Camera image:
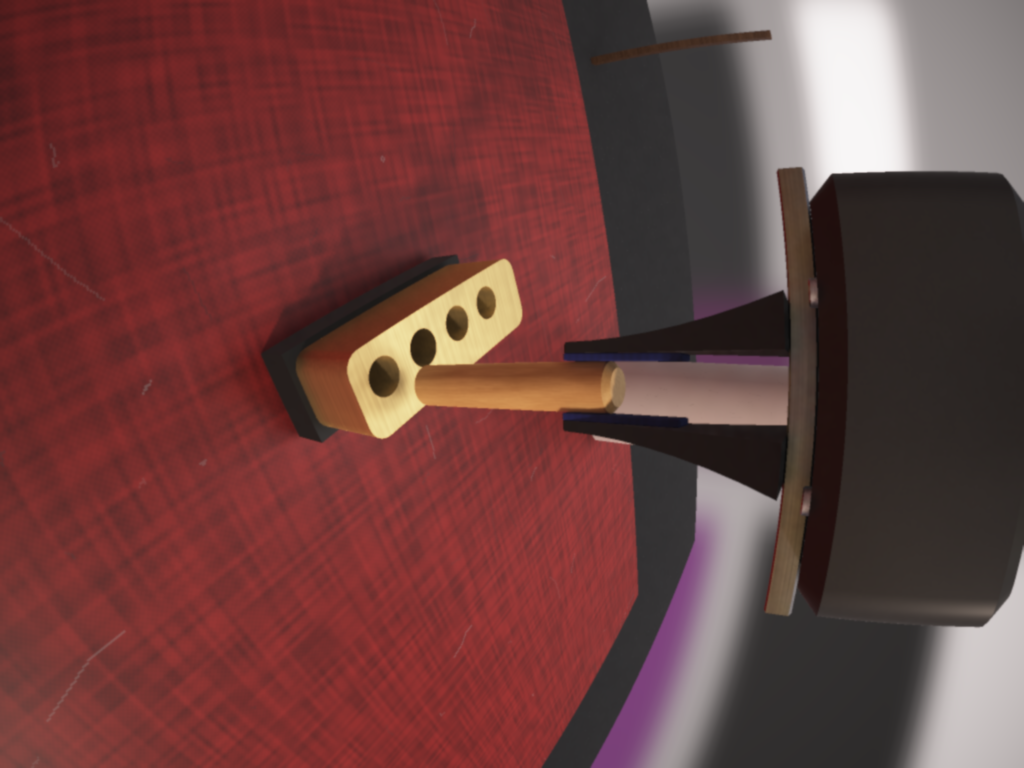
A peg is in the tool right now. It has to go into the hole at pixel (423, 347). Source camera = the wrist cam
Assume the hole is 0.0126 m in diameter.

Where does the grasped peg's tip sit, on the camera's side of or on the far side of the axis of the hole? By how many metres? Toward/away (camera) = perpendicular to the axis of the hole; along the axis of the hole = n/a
0.005 m to the camera's side

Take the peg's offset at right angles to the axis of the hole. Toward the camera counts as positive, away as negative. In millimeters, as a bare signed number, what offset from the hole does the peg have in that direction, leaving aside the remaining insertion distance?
5

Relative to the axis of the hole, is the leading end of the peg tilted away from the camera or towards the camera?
Away

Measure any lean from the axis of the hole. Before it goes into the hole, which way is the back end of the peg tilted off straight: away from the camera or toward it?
The back end is tilted 3° toward the camera.

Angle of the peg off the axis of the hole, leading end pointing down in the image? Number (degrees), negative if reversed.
3
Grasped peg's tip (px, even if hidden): x=425, y=385
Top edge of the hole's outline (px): x=424, y=328
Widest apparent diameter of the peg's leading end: 30 px
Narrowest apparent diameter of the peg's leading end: 21 px
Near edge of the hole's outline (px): x=409, y=346
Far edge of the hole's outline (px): x=436, y=348
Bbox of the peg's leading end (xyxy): [414, 370, 435, 399]
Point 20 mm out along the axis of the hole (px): x=472, y=348
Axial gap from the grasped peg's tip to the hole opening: 0.007 m
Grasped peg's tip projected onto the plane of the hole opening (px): x=409, y=383
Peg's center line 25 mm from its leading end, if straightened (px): x=492, y=391
